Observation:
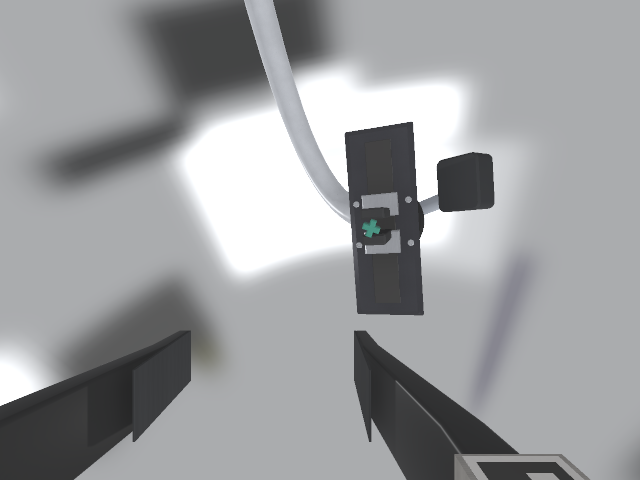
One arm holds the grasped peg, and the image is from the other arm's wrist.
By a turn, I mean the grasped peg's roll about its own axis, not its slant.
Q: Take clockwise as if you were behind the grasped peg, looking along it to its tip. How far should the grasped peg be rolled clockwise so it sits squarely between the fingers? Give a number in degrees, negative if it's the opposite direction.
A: 22.8
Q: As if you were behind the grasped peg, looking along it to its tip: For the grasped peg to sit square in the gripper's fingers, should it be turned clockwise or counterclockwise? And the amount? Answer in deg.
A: 22.8 deg clockwise
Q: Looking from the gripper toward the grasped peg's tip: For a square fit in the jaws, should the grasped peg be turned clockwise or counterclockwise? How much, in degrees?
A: 22.8 deg clockwise
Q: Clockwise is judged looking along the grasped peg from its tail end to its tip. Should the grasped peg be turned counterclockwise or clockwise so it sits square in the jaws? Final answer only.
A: Clockwise
